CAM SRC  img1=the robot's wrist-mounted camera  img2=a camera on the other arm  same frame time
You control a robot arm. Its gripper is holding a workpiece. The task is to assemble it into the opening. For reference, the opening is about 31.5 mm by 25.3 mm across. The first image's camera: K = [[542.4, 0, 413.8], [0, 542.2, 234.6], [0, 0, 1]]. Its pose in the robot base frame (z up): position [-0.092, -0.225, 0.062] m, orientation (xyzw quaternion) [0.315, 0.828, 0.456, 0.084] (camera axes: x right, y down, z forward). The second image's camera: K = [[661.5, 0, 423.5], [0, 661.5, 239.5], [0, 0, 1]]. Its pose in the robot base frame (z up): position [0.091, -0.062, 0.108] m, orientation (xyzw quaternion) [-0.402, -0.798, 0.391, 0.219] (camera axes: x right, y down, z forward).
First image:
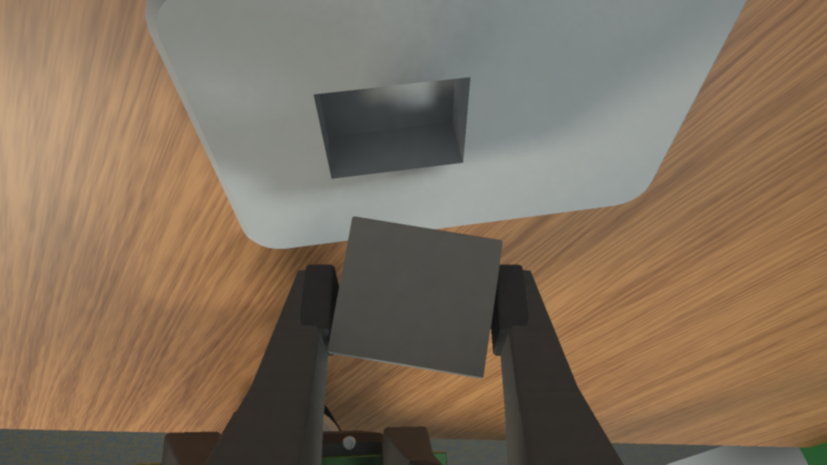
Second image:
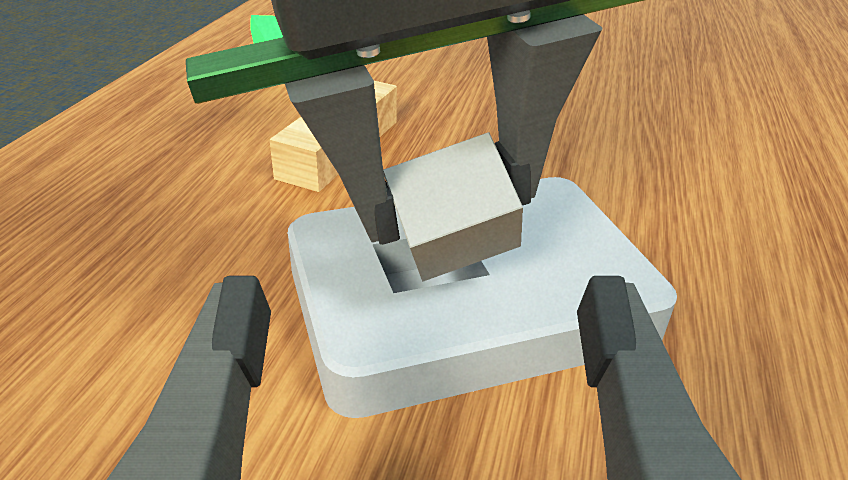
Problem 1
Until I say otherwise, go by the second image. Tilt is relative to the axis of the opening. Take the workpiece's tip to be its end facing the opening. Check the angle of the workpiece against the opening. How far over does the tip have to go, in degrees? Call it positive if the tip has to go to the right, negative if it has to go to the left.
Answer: -7°

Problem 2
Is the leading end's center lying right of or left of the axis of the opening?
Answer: Right

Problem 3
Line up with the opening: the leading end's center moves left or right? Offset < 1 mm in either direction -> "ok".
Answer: Left

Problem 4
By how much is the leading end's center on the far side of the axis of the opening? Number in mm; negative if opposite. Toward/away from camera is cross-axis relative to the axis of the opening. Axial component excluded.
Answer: -10.2

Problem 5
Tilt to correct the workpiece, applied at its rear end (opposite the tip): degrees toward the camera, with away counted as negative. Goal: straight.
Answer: -31°

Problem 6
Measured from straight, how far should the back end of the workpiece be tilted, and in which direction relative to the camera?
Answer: 31°, away from the camera
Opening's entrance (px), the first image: (395, 131)
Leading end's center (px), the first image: (426, 236)
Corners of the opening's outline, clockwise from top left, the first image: (313, 94), (470, 76), (463, 162), (331, 178)
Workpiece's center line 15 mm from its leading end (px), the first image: (415, 305)
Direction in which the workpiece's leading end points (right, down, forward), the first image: [0.16, -0.98, 0.14]
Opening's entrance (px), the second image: (429, 259)
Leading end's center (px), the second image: (457, 229)
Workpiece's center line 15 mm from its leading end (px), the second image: (454, 207)
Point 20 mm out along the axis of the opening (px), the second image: (432, 207)
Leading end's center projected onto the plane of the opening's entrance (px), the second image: (453, 281)
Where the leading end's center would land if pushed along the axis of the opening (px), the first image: (412, 168)

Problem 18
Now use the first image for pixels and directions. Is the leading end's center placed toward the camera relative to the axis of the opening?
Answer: No
